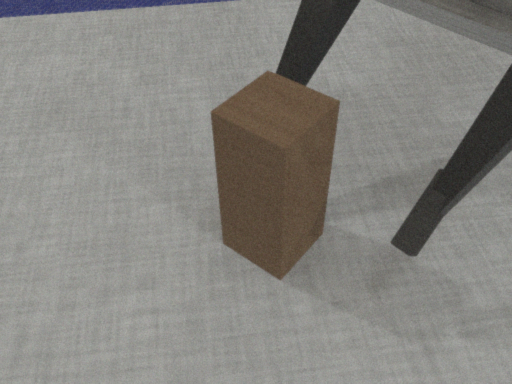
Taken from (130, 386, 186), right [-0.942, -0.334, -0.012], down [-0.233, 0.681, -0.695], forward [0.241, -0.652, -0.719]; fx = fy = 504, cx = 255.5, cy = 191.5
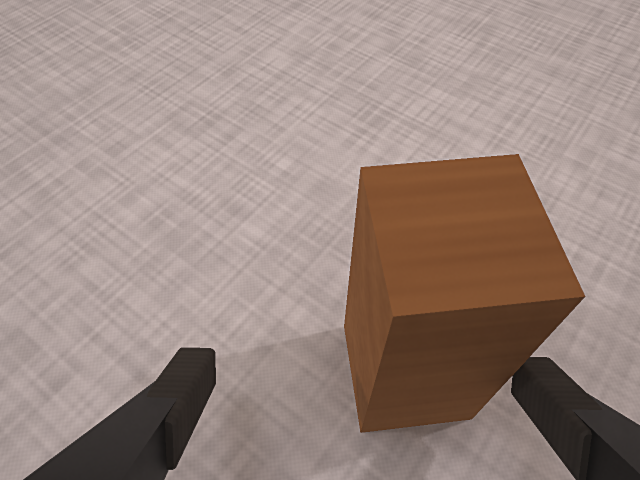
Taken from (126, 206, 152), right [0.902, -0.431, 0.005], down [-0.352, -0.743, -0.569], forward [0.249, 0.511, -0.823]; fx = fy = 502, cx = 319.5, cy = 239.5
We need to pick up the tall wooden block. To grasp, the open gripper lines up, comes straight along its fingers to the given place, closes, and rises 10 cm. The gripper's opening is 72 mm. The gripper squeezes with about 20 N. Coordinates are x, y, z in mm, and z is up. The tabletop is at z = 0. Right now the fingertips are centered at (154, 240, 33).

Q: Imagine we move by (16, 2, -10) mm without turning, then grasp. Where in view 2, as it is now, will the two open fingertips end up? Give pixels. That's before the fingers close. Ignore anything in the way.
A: (274, 349) and (540, 356)

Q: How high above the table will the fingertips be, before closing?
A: 23 mm

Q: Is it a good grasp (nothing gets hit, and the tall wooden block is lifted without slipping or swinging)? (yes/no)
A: yes
